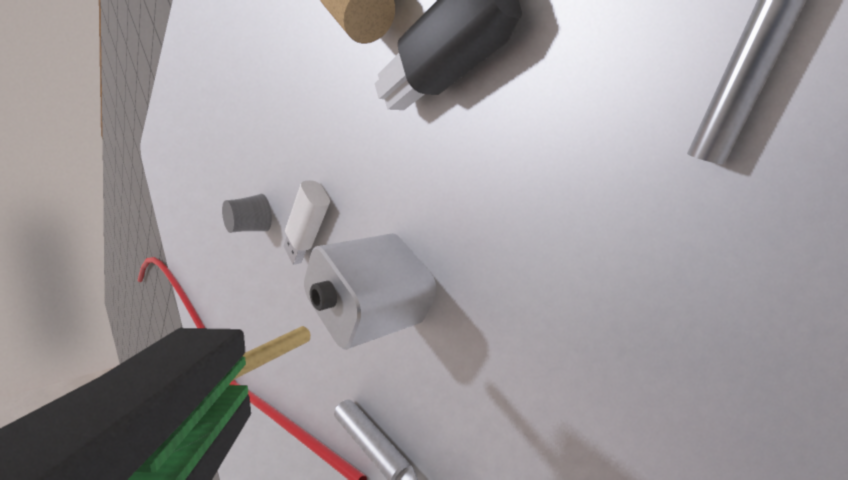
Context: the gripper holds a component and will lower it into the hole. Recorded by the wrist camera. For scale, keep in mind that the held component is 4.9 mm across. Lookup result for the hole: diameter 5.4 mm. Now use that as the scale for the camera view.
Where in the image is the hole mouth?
[315, 297]
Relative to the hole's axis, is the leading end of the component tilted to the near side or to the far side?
Far side
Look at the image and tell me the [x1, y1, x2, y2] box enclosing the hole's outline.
[311, 288, 320, 306]
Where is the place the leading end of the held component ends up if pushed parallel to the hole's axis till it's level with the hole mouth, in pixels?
[328, 326]
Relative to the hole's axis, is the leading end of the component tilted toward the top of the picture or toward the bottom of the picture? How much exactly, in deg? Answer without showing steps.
Up, 7°
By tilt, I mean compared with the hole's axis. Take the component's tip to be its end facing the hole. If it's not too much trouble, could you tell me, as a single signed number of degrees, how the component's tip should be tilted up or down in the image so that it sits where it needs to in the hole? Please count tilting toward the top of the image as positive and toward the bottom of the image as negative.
-7°
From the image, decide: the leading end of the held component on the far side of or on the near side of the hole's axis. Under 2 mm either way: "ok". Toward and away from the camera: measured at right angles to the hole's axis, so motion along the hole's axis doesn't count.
Near side
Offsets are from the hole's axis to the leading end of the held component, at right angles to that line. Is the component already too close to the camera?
Yes
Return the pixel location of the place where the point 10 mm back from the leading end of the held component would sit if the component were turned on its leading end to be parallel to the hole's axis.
[272, 343]
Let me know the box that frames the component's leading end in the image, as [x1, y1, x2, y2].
[302, 327, 310, 338]
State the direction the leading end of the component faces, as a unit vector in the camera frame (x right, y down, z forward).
[0.58, -0.22, 0.79]
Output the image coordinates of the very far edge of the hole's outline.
[311, 298]
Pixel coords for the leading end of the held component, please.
[306, 333]
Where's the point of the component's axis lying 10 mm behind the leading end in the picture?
[277, 347]
